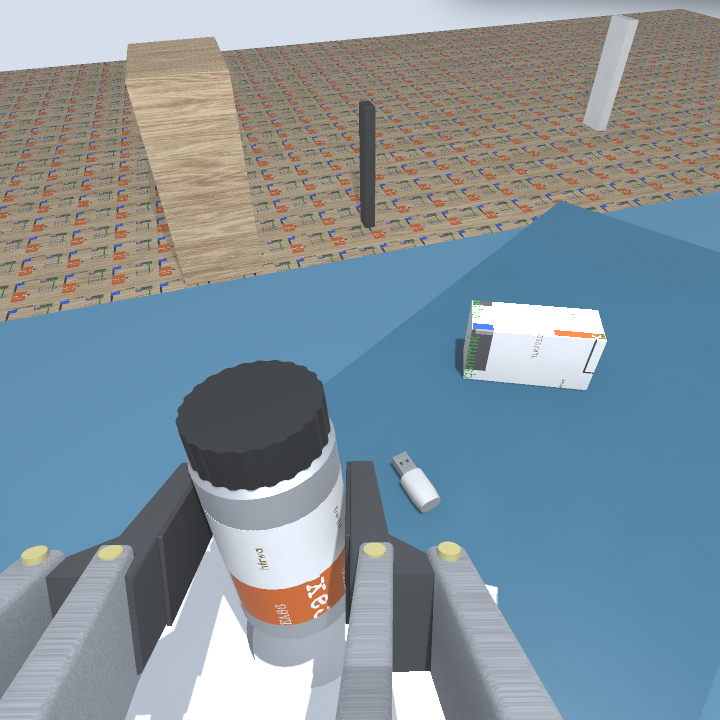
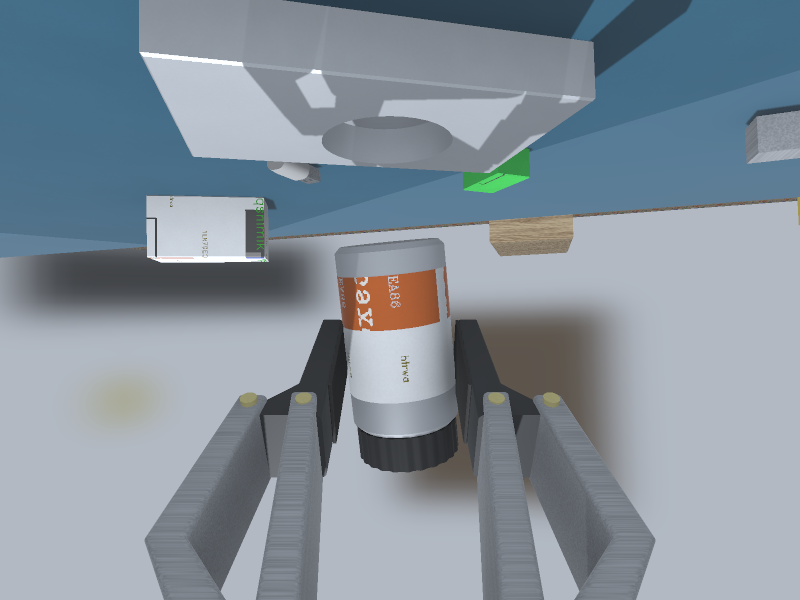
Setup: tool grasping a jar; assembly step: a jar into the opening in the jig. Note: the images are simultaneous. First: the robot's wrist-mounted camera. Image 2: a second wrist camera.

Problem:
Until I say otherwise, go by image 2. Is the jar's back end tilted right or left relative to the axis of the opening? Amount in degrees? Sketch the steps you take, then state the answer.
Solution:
Leading end at x=388, y=242
50 mm back along its center line: x=402, y=377
If it were straight, that would be at x=391, y=383
The difference has a component of 10.9 px right
At about 2.76 px/mm, that's 10.9 / 2.76 = 3.9 mm
Its back end leans asin(3.9 / 50) = 4° that way, so its leading end points left
Final answer: right, 4°
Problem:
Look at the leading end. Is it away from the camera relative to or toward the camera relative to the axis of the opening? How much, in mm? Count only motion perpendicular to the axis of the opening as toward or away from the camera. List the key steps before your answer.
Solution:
Image 2: leading end at x=388, y=242, opening at x=387, y=143
Image 1: leading end at x=299, y=583, opening at x=308, y=618
Let g be the gap along the axis, d the offset away from image 2's camera, and s the offset to the right in image 2
s ≈ -0.3 mm
In image 2 it looks 33.9 mm out along the axis: 0.94 g + 0.34 d = 33.9
In image 1 it looks 10.9 mm out along the axis: 0.35 g + 0.89 d + 0.28 s = 10.9
Solving: g = 36.8 mm, d = -2.1 mm
Final answer: toward, 2.1 mm
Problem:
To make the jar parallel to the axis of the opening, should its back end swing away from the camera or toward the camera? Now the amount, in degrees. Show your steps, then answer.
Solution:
If it were straight, the jar would be seen about 81° from end-on
It's seen about 91° from end-on
Its back end leans 91 - 81 = 10° away from the camera, so its leading end points toward the camera
Final answer: toward, 10°
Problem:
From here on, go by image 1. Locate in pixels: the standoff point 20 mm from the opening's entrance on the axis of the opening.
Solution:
x=303, y=597
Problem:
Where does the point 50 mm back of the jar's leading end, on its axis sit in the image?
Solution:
x=271, y=478
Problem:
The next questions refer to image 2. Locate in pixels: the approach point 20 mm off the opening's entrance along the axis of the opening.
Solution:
x=388, y=197
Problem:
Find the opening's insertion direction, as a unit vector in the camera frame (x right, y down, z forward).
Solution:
[-0.02, -1.00, 0.04]
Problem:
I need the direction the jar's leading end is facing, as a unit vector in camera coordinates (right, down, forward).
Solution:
[-0.10, -0.99, -0.14]
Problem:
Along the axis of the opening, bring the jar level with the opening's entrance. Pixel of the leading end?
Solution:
x=386, y=140
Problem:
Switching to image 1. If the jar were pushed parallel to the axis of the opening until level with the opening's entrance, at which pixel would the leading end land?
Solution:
x=308, y=624
